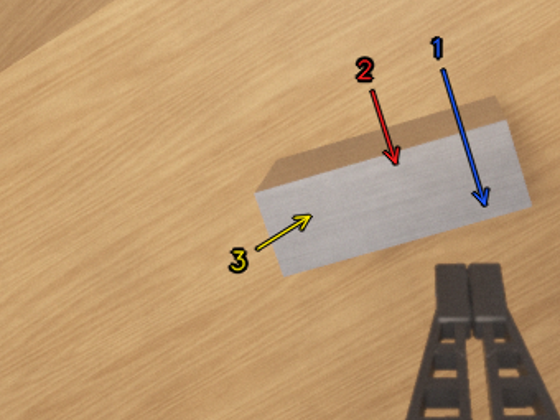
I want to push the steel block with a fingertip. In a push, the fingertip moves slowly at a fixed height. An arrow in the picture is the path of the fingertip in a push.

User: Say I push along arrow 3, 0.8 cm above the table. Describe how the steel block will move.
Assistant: It slides along with almost no turn.
